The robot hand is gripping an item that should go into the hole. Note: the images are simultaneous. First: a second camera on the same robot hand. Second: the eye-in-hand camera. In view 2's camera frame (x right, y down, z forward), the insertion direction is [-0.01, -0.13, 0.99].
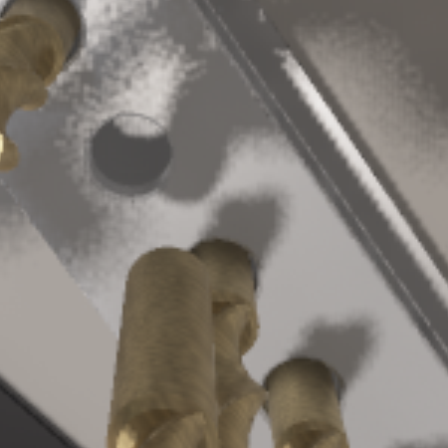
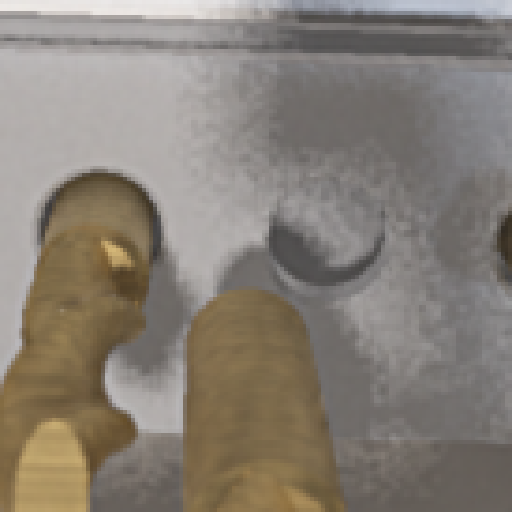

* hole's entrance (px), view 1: (130, 157)
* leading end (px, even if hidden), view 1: (168, 283)
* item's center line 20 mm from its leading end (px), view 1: (166, 345)
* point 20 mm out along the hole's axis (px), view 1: (124, 195)
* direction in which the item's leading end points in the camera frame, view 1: [0.06, -0.25, 0.97]
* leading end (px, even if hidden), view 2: (247, 346)
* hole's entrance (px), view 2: (330, 242)
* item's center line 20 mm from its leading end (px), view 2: (255, 421)
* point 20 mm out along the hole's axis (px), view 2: (345, 292)
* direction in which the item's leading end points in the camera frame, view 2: [-0.01, -0.13, 0.99]
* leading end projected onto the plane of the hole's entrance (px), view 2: (237, 249)
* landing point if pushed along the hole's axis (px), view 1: (171, 203)
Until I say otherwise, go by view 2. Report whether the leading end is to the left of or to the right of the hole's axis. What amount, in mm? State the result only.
10.1 mm left
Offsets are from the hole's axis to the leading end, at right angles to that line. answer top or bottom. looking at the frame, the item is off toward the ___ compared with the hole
bottom
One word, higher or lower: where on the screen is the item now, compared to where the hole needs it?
lower
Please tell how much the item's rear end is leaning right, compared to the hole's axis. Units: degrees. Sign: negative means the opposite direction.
0.0
